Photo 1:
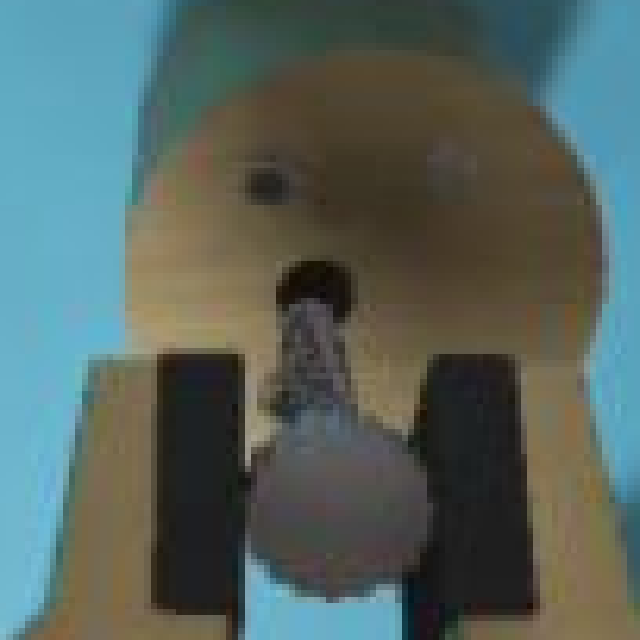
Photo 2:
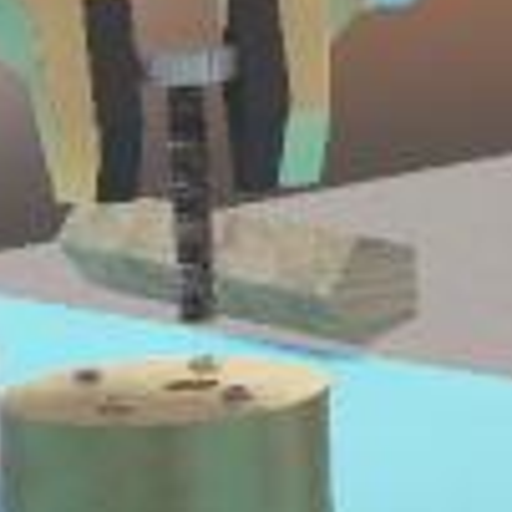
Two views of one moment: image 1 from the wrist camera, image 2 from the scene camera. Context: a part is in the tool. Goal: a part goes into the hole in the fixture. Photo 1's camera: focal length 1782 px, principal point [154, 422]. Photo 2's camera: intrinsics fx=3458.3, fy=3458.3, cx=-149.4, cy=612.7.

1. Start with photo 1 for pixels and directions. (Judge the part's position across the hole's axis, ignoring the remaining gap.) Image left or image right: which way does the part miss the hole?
Image left
